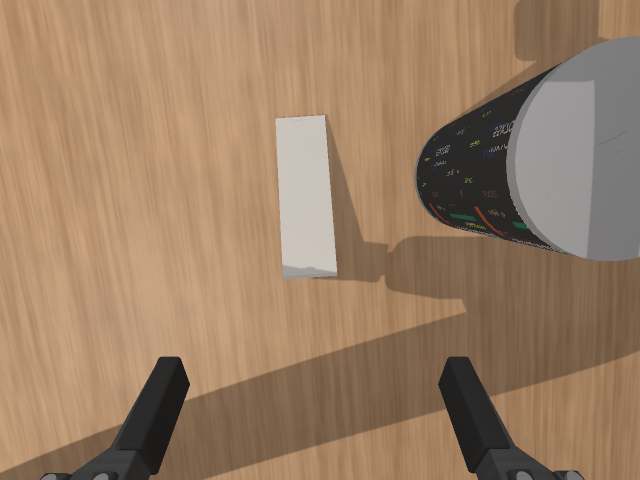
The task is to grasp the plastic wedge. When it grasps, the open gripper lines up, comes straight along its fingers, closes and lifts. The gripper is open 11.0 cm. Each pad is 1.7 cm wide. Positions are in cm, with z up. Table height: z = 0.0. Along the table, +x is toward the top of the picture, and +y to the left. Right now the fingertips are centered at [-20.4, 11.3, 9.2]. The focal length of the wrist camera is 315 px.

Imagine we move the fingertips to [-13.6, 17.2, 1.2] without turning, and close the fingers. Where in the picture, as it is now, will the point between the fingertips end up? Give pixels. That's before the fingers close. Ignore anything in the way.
[223, 205]

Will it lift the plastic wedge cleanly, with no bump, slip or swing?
No.
